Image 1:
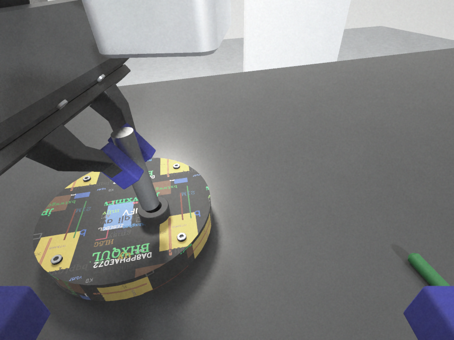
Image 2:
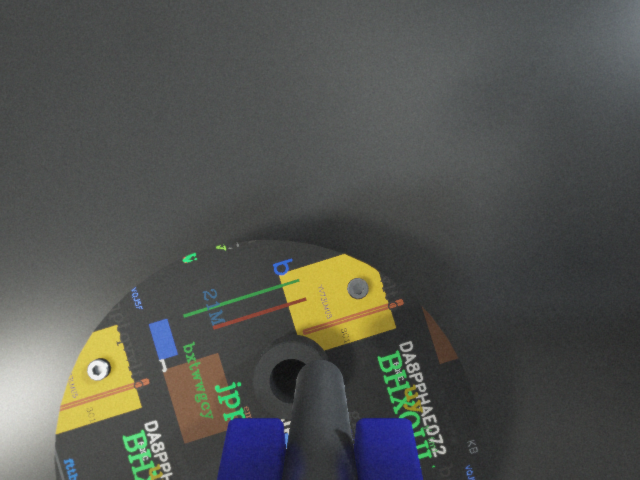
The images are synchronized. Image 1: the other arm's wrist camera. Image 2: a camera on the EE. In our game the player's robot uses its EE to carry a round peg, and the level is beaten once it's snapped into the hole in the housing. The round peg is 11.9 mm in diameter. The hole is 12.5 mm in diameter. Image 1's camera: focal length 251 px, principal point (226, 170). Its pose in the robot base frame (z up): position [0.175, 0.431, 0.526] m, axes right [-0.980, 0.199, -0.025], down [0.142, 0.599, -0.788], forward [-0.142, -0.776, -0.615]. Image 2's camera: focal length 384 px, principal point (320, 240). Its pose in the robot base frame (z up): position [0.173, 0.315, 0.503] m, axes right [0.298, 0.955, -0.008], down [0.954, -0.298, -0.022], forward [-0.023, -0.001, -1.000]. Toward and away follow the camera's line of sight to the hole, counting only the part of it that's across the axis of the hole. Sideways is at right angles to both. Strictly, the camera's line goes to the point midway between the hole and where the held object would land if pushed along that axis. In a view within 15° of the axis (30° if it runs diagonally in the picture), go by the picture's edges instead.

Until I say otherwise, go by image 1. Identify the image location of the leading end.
(150, 204)

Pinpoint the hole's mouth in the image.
(153, 206)

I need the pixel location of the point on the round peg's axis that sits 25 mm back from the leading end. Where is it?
(139, 175)

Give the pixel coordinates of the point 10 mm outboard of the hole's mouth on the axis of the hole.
(150, 196)

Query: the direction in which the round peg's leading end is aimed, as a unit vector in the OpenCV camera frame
[0.09, 0.78, 0.61]

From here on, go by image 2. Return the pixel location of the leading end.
(320, 383)

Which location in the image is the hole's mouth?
(291, 381)

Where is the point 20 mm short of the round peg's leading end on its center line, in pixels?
(320, 424)

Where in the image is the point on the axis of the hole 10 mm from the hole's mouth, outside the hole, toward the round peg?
(288, 394)

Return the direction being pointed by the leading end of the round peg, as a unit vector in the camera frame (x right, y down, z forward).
[0.00, -0.04, 1.00]

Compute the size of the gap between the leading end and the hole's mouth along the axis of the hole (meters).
0.0109

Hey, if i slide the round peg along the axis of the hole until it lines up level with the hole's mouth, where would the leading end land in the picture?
(320, 369)

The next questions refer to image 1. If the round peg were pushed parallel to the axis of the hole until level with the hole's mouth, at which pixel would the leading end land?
(153, 215)

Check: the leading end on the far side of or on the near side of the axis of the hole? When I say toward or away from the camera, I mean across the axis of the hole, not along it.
Near side

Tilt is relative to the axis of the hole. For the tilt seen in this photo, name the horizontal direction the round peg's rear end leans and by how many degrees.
Left, 3°
